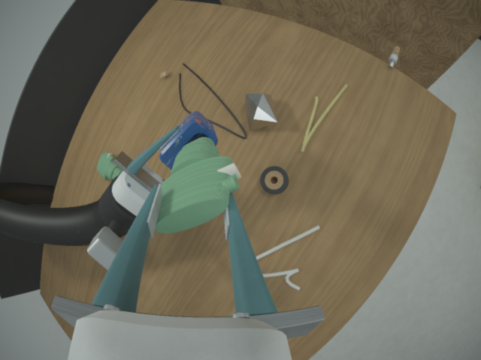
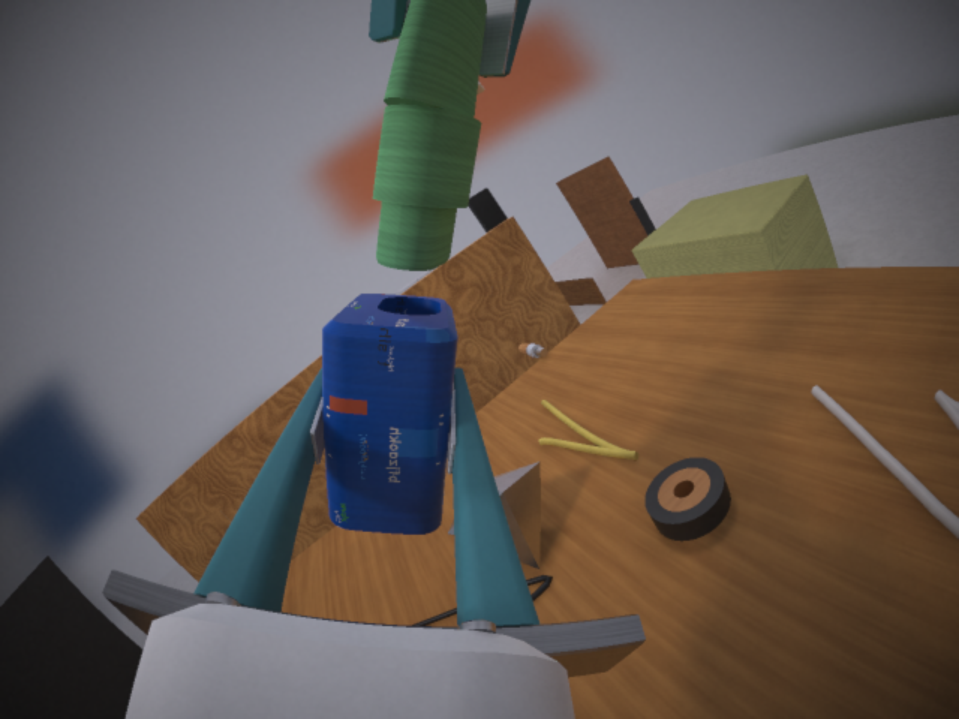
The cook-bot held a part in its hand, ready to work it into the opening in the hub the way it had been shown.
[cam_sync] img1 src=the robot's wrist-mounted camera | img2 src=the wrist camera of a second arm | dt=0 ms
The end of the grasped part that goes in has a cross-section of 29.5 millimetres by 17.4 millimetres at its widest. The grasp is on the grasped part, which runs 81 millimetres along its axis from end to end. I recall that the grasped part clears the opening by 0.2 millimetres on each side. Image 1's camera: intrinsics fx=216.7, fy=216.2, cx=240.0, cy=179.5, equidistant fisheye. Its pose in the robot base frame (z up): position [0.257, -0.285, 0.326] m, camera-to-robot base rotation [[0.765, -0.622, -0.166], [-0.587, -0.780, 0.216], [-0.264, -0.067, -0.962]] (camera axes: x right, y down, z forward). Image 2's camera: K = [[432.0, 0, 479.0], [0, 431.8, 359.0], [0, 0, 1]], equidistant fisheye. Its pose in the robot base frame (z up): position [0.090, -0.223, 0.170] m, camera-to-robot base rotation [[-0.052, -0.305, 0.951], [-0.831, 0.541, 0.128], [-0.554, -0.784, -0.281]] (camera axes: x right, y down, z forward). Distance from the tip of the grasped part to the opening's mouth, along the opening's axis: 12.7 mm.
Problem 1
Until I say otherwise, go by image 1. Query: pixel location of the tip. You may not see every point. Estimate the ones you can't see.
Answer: (197,149)

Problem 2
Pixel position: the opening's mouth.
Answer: (195,147)

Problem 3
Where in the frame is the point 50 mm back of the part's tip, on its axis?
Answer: (193,183)

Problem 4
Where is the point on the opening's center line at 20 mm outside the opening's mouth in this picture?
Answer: (195,154)

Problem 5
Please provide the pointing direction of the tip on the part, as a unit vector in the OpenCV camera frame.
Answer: [-0.11, -0.55, 0.83]

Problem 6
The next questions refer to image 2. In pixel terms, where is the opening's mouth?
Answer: (410,305)

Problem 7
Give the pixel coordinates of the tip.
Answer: (414,260)

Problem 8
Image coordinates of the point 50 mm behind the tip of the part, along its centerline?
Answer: (439,89)

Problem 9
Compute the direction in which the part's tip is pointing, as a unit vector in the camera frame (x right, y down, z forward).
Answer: [-0.16, 0.90, 0.40]

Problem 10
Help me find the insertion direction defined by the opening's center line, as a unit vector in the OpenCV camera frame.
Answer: [-0.10, 0.95, 0.28]

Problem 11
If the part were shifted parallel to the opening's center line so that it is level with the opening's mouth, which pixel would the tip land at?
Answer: (410,303)

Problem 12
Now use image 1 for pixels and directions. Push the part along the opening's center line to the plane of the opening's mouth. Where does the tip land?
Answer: (197,144)

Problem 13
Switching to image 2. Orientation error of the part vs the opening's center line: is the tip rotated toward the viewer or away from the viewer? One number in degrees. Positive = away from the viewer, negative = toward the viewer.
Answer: +8.1

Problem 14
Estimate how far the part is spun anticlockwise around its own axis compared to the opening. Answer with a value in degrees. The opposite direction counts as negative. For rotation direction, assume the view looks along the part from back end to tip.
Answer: -17.2

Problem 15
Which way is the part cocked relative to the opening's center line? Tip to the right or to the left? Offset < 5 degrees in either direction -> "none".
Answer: none

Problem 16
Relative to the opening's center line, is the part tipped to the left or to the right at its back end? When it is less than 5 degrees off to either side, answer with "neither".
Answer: neither

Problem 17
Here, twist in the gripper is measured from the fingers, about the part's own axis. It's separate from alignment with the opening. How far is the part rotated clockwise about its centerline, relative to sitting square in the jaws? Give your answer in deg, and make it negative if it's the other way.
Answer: -29.9

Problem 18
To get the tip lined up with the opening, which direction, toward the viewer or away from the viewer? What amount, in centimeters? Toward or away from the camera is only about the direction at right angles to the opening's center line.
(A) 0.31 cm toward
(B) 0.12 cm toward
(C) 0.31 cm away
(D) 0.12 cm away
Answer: A

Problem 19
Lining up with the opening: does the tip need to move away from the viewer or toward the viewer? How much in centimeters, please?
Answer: Toward, 0.31 cm

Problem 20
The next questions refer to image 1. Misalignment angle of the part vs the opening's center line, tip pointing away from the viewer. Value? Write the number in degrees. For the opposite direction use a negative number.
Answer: -7.4

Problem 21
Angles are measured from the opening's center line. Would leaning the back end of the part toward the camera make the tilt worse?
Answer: No
